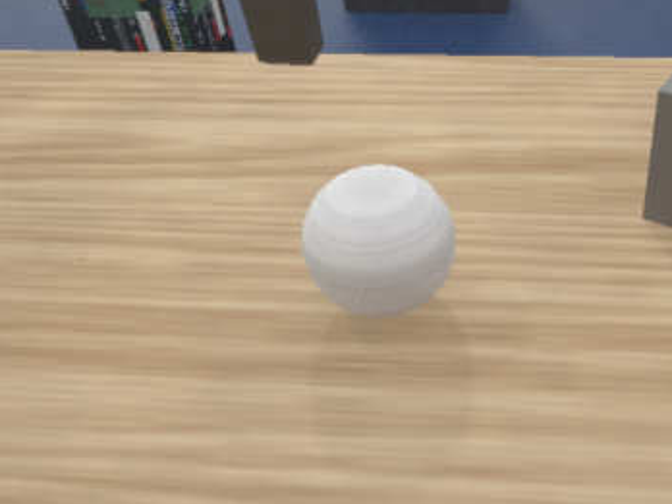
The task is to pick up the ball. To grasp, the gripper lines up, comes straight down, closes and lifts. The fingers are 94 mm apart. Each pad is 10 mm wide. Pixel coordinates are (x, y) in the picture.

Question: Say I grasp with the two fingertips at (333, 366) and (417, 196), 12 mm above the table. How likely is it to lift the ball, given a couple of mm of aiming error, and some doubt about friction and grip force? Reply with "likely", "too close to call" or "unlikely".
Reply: likely
